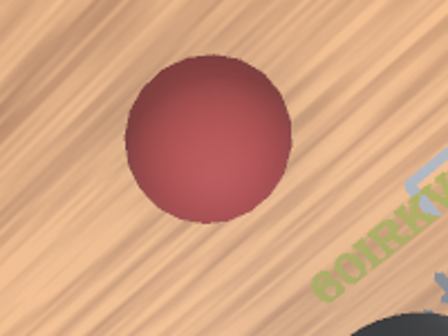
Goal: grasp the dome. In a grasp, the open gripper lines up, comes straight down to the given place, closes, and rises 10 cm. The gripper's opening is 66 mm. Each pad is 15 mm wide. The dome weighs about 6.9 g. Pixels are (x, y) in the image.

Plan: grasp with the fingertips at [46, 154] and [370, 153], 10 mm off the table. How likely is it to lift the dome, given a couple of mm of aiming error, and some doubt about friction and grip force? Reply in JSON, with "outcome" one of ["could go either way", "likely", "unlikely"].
{"outcome": "could go either way"}
